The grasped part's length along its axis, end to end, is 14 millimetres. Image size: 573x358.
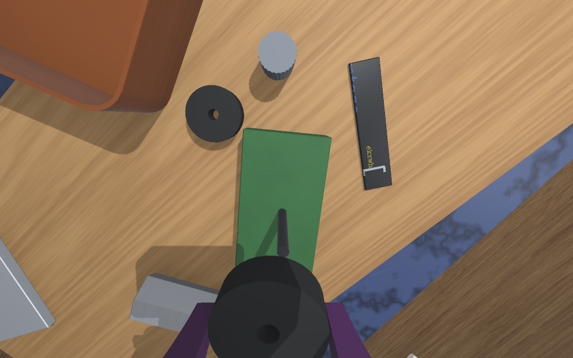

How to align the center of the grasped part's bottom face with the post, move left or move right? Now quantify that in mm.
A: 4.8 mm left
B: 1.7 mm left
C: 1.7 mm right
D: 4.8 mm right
D

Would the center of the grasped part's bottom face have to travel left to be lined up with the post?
no
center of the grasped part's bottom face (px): (271, 301)
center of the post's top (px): (283, 252)
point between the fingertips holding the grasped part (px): (270, 308)
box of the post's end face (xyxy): [276, 246, 289, 257]
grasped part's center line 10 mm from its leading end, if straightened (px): (270, 323)
